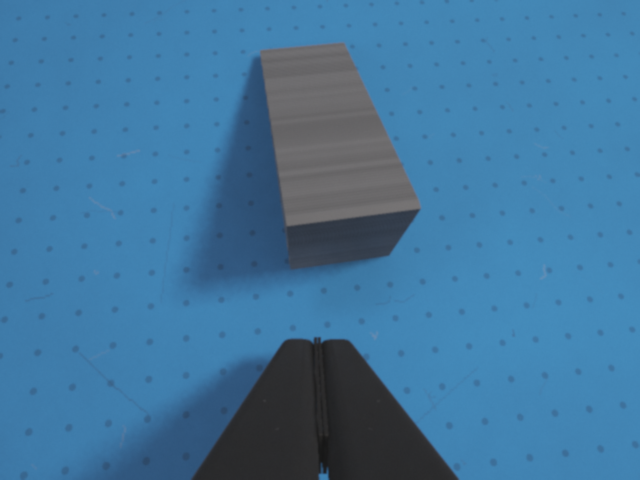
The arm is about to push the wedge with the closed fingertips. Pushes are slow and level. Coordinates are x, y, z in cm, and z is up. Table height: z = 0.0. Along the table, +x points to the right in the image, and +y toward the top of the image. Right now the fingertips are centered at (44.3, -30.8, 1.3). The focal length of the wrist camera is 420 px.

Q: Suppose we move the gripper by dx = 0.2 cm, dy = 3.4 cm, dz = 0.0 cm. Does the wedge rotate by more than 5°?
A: No

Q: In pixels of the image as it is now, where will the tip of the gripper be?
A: (324, 224)

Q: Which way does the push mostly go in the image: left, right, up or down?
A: up

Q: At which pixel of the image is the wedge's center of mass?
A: (327, 158)

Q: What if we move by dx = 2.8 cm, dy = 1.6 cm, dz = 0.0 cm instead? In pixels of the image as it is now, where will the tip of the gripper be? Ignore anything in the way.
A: (422, 289)

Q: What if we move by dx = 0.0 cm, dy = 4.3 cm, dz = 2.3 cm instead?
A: (321, 152)
